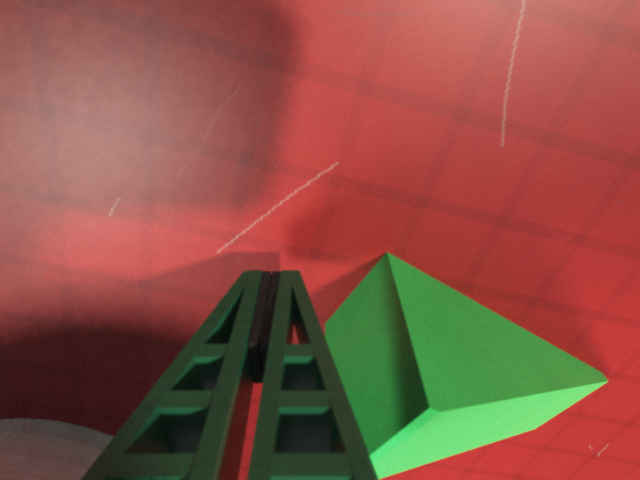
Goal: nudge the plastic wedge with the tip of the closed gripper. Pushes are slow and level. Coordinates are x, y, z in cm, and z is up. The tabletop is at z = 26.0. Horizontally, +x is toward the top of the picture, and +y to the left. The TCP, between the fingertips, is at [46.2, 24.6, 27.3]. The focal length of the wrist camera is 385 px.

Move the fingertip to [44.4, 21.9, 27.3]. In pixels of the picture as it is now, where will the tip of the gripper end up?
[391, 347]

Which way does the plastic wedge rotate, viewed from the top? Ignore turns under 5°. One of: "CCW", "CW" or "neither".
neither

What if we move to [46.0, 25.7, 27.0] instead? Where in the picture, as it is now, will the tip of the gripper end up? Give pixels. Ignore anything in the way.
[226, 288]
